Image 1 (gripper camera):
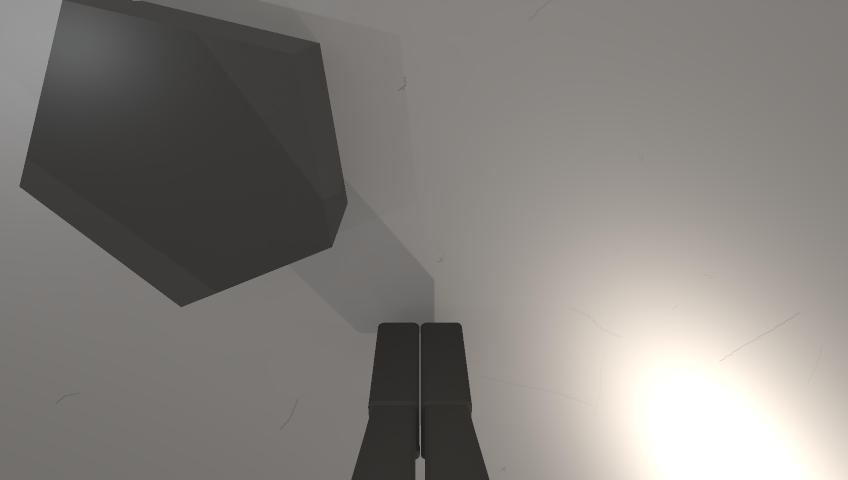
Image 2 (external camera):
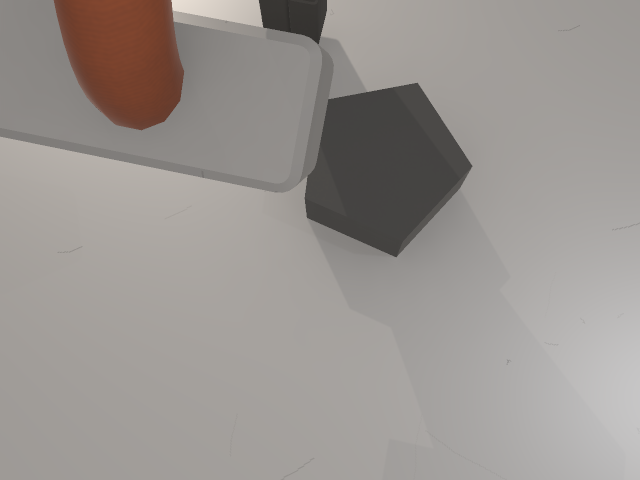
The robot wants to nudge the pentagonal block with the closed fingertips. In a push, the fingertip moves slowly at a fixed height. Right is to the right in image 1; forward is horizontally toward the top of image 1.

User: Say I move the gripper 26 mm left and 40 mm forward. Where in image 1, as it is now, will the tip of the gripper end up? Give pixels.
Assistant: [276, 172]

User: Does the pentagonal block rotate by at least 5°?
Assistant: Yes.

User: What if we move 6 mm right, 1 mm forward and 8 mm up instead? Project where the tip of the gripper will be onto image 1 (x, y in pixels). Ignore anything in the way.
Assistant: [447, 371]
